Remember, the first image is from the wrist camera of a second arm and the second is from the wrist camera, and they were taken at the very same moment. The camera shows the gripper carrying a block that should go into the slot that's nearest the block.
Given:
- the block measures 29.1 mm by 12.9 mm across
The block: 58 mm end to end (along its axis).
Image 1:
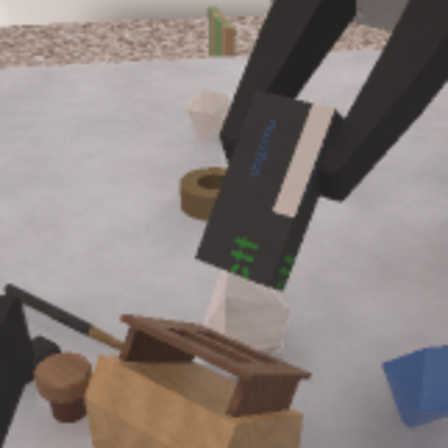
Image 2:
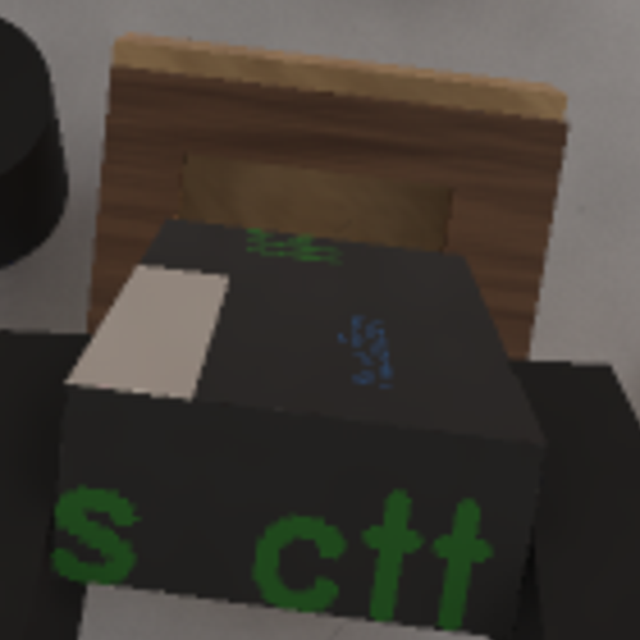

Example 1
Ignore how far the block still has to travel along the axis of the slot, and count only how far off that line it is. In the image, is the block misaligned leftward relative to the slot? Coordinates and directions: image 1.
No
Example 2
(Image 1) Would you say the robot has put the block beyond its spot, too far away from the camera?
Yes
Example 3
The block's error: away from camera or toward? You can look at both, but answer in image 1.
Away from the camera.
